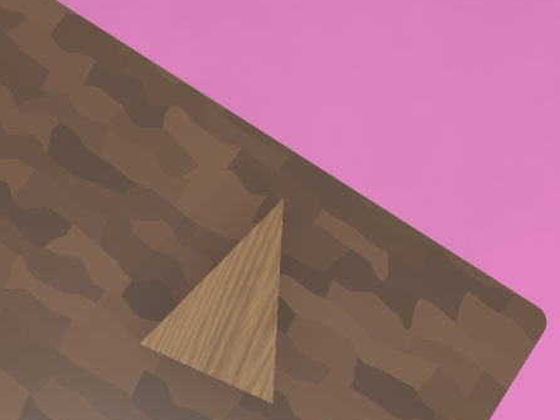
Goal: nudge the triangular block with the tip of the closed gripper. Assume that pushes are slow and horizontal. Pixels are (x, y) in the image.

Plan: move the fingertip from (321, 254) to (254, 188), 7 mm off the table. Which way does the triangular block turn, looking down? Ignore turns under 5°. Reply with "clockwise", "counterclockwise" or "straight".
counterclockwise
